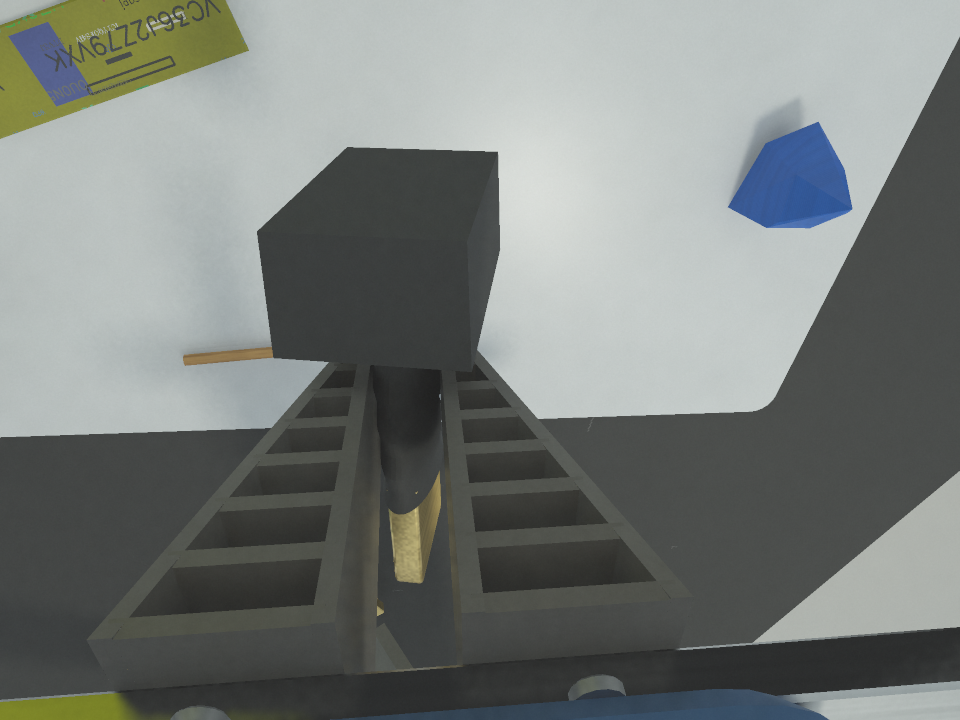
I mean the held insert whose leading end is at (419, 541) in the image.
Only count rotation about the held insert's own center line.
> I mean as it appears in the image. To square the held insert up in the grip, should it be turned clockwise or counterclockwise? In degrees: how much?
counterclockwise, 12°
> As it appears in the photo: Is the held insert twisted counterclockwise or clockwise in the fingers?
clockwise
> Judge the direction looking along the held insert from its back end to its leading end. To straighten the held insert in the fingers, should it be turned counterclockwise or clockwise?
counterclockwise
